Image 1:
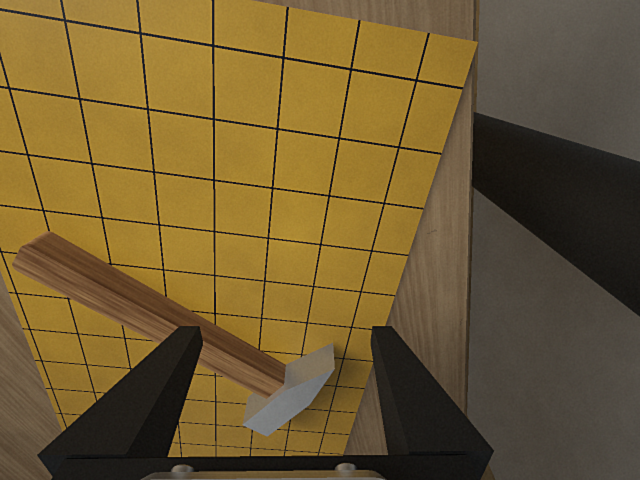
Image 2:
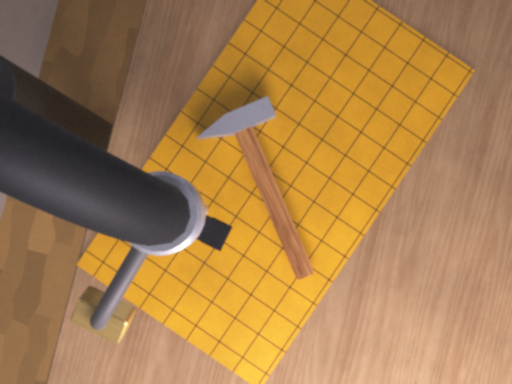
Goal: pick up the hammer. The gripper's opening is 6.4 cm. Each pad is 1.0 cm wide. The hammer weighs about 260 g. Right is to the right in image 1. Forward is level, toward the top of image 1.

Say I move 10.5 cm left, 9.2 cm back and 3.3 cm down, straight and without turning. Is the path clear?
Yes

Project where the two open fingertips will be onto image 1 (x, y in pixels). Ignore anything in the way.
(68, 409) and (176, 408)

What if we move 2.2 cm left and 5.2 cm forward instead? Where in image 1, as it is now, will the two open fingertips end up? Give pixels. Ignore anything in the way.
(95, 205) and (311, 206)

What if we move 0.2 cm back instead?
(202, 338) and (370, 338)
